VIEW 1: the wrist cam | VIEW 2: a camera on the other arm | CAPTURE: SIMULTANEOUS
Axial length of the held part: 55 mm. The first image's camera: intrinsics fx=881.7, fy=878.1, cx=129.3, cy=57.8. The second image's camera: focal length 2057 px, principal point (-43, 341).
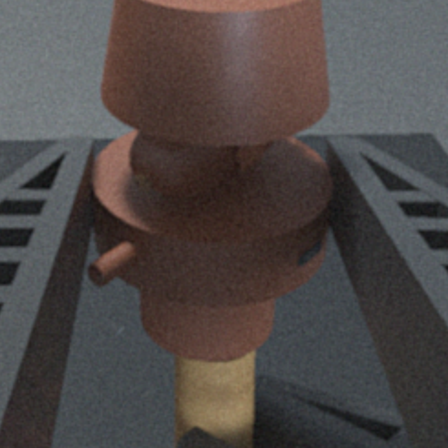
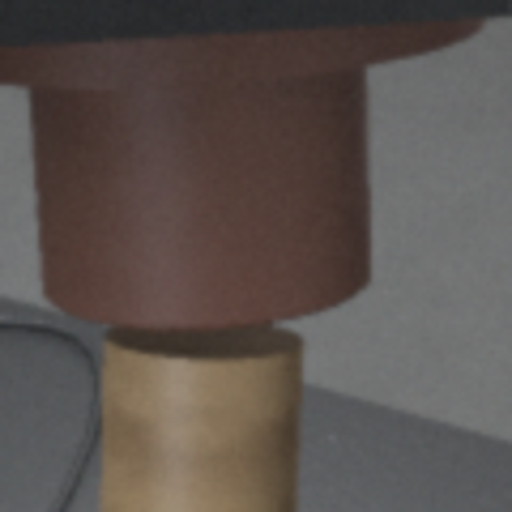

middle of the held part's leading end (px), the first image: (206, 315)
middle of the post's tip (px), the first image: (214, 337)
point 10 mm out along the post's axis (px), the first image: (215, 281)
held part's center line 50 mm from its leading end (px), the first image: (216, 14)
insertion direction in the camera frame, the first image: [0.02, 0.96, 0.29]
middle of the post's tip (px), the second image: (203, 337)
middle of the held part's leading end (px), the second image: (205, 283)
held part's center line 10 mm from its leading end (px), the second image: (198, 126)
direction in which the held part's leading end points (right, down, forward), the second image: [0.08, 0.95, 0.29]
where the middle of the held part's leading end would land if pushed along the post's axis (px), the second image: (204, 331)
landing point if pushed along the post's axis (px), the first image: (206, 333)
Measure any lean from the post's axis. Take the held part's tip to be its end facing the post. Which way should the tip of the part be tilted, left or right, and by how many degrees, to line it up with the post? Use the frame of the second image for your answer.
Left, 4 degrees
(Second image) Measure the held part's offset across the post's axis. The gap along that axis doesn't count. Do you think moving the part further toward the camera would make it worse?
No
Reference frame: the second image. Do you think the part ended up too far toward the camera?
No
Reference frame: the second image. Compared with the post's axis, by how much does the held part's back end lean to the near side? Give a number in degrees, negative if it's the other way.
5
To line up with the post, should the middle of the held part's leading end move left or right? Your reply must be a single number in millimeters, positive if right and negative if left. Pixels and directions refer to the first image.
1
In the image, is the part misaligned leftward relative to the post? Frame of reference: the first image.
Yes
